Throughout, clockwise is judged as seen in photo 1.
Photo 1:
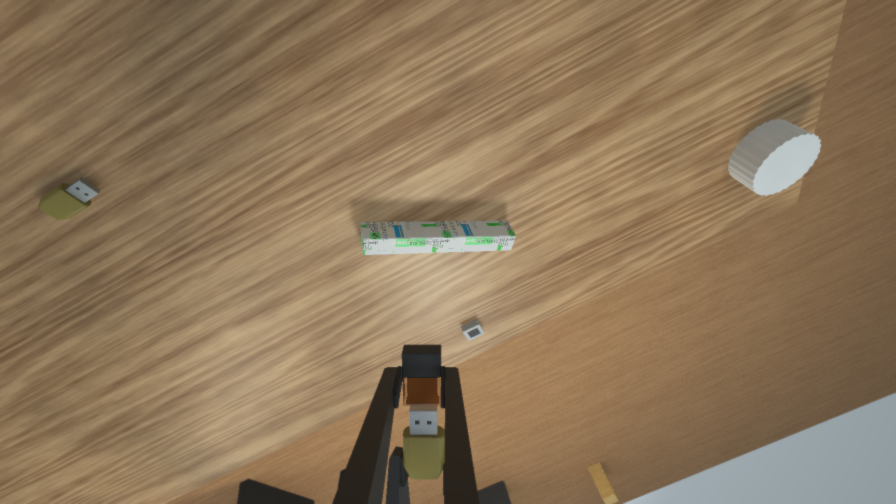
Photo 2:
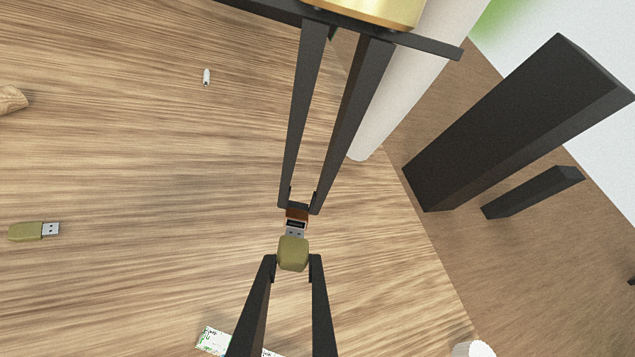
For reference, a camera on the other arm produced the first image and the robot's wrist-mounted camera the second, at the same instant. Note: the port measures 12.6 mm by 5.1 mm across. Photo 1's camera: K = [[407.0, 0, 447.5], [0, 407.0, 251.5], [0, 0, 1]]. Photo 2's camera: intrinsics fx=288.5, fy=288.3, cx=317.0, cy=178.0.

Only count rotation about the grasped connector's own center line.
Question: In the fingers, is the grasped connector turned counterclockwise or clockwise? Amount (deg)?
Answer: Counterclockwise, 13 degrees

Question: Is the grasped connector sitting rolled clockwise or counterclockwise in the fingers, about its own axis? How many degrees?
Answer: Counterclockwise, 13 degrees
